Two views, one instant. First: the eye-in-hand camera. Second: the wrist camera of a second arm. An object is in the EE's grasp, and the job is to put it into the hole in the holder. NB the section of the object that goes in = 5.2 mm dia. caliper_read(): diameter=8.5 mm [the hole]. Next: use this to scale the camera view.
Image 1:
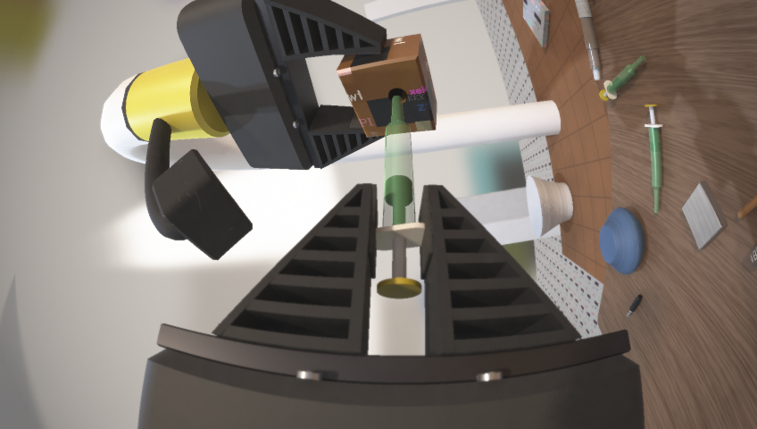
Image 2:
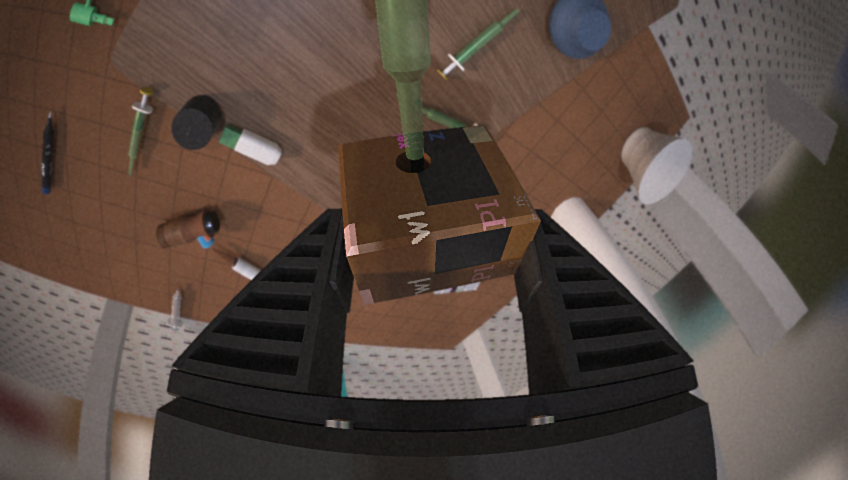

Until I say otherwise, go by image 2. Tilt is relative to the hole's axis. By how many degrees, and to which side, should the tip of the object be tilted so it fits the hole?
3° to the left
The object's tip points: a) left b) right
b
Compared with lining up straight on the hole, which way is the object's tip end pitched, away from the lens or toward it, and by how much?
Toward the lens, 8°
